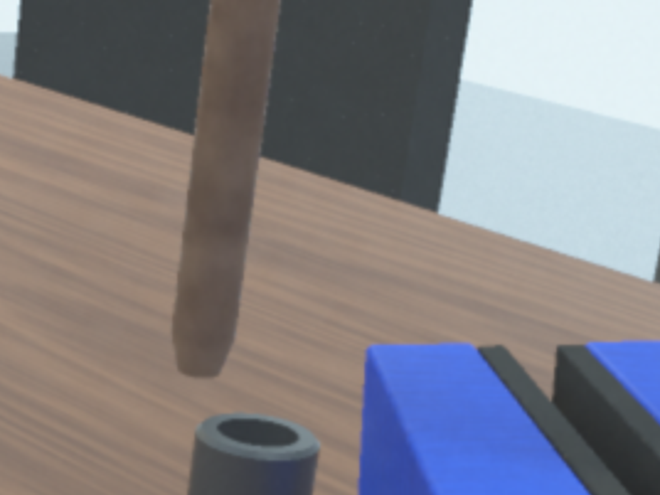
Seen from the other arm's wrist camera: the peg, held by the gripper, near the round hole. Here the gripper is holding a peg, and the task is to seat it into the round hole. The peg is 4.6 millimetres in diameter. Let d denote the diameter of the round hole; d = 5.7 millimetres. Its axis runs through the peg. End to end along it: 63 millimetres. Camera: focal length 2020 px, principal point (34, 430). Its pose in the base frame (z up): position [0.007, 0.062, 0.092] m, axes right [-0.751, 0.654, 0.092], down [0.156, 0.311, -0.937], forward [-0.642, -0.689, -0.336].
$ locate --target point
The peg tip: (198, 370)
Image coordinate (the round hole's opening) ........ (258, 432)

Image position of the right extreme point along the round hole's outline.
(299, 437)

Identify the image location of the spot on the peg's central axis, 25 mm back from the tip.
(242, 24)

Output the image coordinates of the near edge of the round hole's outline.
(257, 445)

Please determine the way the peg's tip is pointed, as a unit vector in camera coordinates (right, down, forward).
[-0.08, 0.91, 0.40]

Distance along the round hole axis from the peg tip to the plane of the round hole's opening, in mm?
2.0 mm

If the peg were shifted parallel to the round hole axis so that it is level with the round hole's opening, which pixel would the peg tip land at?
(195, 396)

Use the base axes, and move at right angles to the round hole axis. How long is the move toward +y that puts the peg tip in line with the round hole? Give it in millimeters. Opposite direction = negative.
7.5

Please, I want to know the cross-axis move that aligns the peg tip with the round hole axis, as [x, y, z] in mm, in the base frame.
[1.4, 7.5, 0.0]

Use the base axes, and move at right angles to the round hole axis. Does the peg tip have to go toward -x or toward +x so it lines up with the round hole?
+x

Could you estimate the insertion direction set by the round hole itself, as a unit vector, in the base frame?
[0.00, 0.00, -1.00]

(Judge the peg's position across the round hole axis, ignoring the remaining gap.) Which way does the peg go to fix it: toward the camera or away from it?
Toward the camera, 6.0 mm.

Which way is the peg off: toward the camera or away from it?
Away from the camera, 6.0 mm.

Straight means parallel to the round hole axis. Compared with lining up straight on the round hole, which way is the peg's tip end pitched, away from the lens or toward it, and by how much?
Away from the lens, 4°

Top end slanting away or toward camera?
toward

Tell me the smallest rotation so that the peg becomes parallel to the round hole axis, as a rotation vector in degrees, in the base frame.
[3, -3, 0]
